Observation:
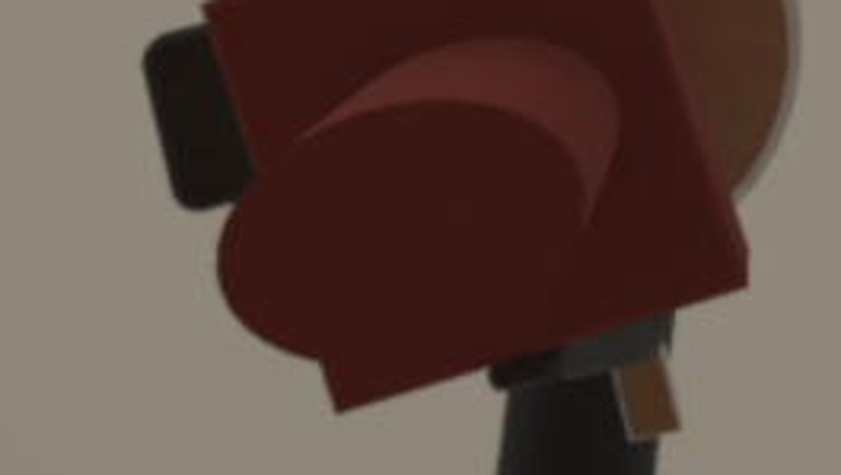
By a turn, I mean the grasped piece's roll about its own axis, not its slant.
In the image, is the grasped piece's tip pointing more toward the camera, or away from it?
toward

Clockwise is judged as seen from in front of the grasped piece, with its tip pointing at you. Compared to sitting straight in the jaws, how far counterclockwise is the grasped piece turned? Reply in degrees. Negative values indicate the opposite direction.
5
